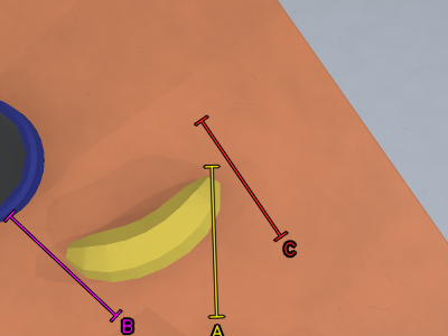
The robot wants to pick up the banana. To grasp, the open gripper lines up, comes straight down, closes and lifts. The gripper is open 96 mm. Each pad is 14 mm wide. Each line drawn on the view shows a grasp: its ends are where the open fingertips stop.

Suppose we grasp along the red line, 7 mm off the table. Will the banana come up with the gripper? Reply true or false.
false
